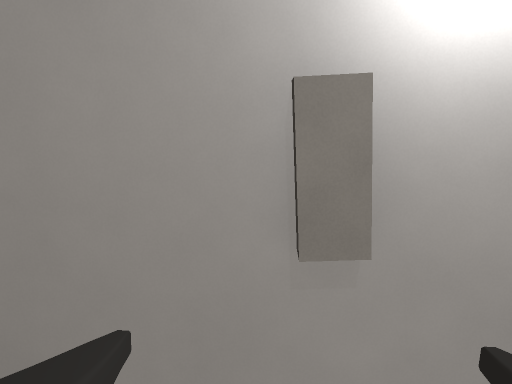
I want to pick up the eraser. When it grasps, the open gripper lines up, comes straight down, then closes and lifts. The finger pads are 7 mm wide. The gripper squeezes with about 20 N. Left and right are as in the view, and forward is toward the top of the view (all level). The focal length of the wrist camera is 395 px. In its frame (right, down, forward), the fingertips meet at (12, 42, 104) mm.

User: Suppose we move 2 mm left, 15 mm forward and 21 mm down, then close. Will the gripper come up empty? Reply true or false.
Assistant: true

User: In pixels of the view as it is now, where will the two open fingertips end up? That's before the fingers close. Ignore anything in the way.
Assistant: (146, 259) and (443, 270)

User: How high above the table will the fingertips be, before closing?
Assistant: 19 mm

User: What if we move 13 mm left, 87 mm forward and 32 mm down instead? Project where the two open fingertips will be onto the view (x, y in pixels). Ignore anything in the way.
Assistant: (107, 24) and (410, 30)

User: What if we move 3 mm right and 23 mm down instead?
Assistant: (164, 300) and (450, 312)
